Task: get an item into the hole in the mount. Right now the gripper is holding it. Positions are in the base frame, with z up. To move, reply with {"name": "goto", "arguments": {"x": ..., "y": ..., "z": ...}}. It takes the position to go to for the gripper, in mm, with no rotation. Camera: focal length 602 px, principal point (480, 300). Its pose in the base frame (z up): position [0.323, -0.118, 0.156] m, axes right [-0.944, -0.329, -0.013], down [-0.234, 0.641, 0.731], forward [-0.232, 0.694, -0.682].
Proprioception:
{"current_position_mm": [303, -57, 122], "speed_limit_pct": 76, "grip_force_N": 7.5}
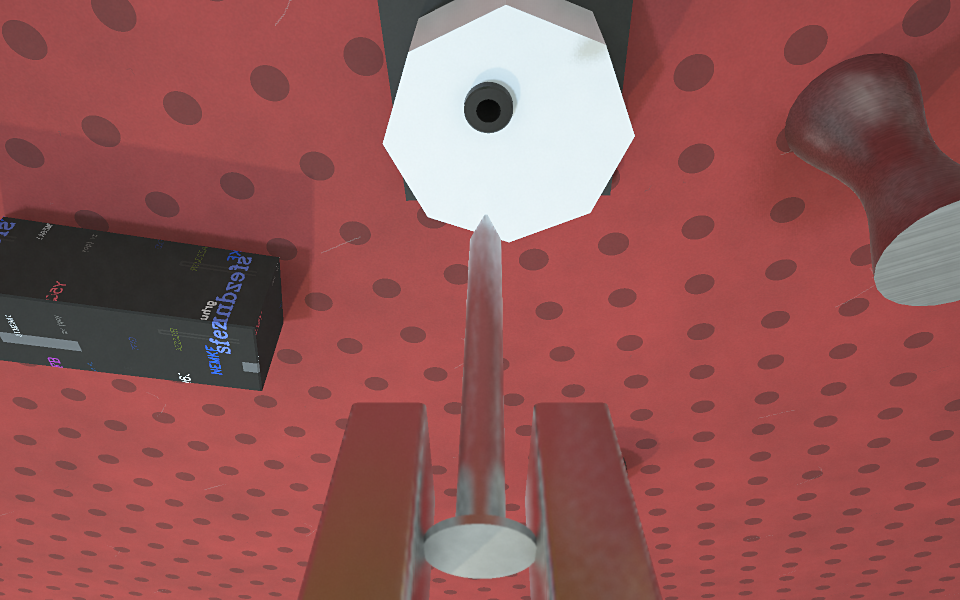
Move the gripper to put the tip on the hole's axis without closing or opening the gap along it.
{"name": "goto", "arguments": {"x": 303, "y": -58, "z": 122}}
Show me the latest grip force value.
7.5 N
